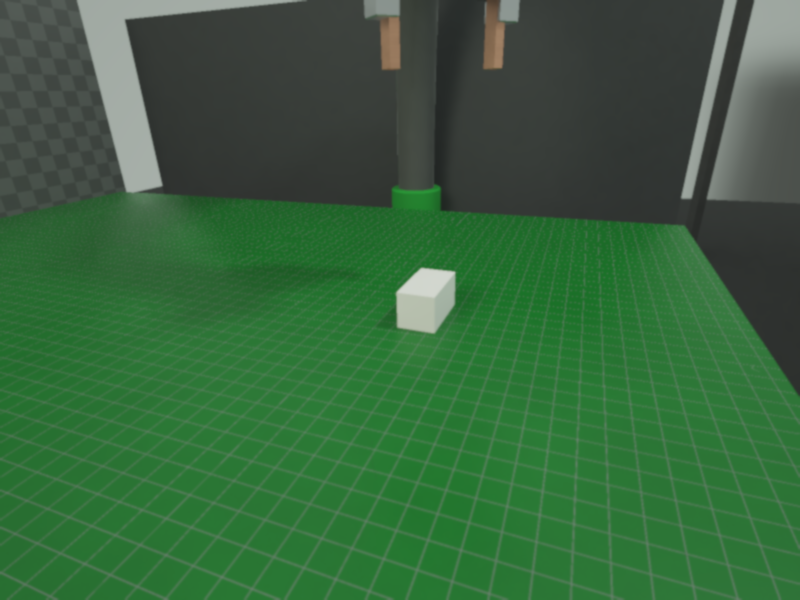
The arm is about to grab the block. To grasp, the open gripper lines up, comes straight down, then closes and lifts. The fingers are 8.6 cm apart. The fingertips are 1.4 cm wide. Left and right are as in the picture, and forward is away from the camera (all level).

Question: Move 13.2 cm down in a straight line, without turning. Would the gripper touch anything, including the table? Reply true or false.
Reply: false
